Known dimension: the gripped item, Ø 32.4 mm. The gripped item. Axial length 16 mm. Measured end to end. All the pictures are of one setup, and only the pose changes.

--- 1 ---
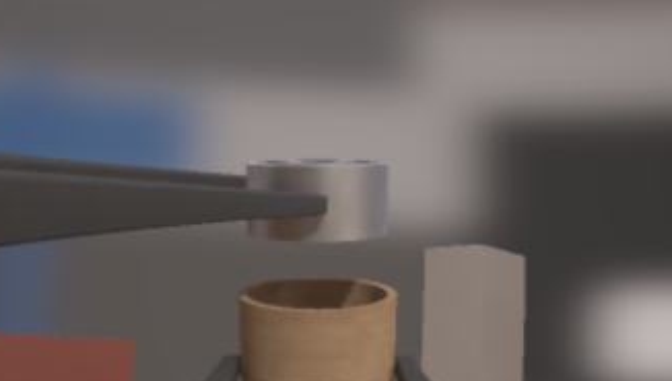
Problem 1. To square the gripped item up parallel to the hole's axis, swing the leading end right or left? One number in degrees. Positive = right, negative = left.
0
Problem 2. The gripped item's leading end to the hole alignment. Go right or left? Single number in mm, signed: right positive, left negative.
0.0
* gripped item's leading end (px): [317, 231]
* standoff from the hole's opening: 14.4 mm

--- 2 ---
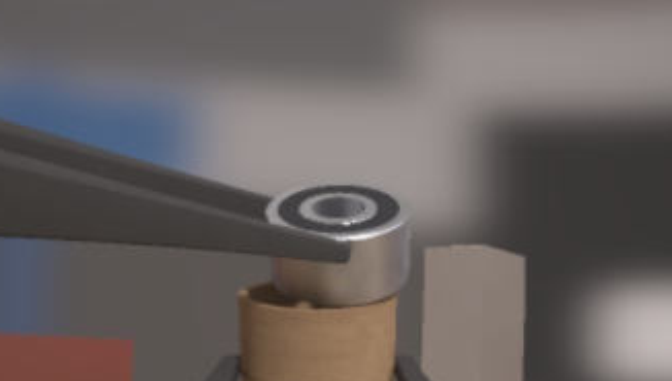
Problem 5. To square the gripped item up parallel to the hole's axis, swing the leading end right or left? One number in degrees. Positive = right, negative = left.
-1
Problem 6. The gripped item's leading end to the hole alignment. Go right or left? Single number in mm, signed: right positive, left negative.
-5.1
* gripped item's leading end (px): [339, 270]
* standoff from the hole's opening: 5.0 mm

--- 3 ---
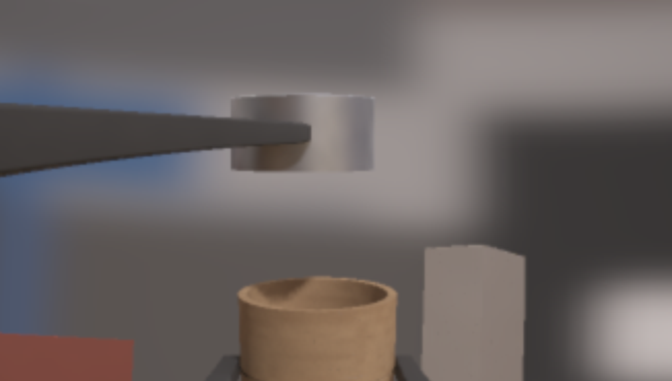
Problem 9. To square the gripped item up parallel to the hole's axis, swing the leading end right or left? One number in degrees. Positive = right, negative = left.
0
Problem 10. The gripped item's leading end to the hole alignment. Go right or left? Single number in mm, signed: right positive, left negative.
3.3
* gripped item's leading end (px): [302, 168]
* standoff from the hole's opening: 29.0 mm
